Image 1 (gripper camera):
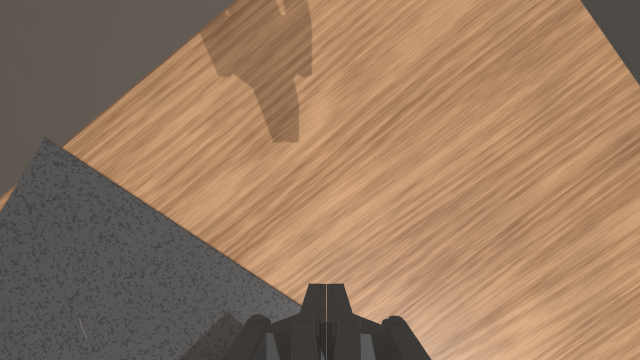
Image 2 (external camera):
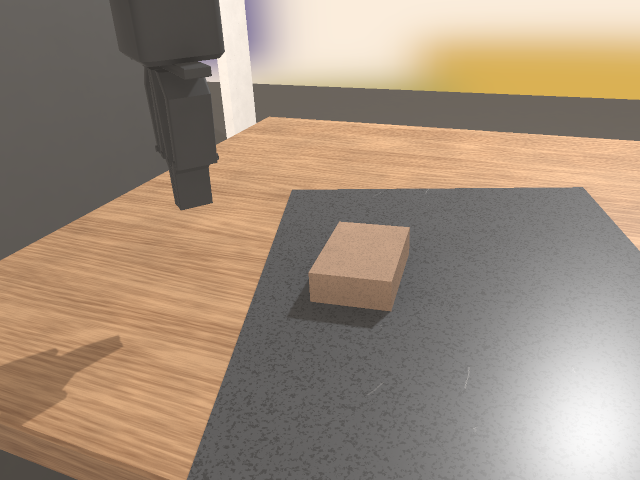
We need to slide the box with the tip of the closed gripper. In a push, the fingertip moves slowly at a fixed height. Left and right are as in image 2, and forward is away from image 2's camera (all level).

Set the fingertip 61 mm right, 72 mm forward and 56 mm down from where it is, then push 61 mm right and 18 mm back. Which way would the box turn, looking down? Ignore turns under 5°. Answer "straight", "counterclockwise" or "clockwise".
clockwise
